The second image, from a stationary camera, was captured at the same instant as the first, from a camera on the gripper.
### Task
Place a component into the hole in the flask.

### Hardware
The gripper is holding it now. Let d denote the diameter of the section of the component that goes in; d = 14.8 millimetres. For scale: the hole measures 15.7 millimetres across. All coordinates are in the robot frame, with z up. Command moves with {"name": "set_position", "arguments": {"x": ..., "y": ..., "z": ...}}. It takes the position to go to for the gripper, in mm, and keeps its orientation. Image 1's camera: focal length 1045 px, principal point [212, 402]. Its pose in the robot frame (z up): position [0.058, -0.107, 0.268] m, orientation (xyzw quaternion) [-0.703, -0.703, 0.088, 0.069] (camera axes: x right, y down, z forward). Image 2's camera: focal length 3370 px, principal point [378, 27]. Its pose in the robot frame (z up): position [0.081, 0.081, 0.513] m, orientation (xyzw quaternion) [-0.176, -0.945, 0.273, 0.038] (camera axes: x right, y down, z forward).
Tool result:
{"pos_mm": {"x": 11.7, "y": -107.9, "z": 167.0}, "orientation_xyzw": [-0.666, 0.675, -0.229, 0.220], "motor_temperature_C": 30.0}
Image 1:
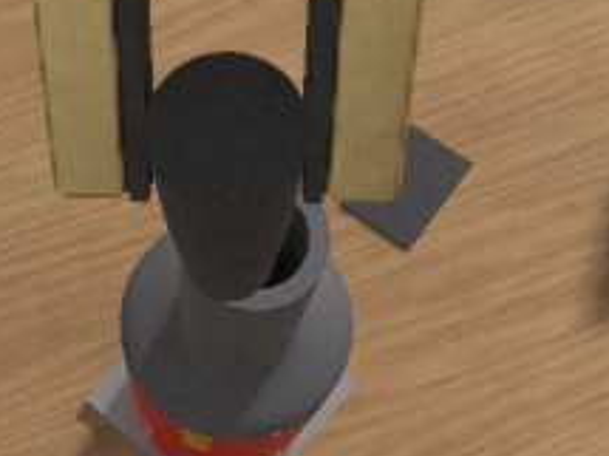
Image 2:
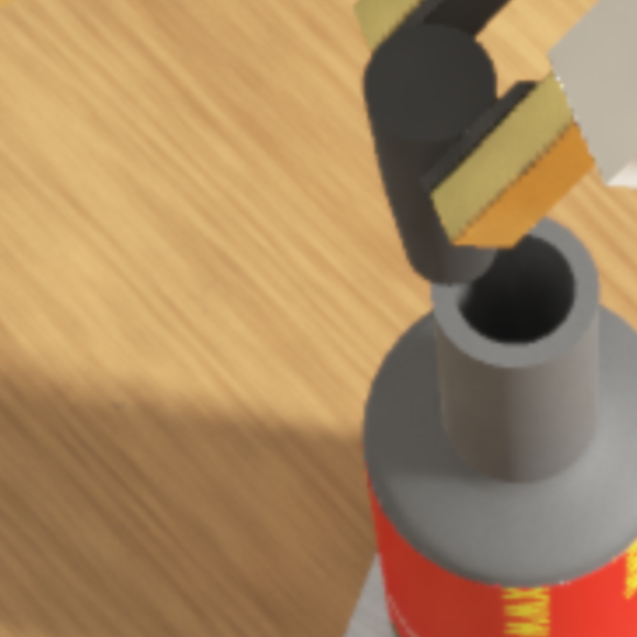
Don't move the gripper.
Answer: {"name": "set_position", "arguments": {"x": 11.7, "y": -107.9, "z": 167.0}}
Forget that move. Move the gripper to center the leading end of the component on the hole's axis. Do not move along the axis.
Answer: {"name": "set_position", "arguments": {"x": 4.9, "y": -103.5, "z": 167.1}}
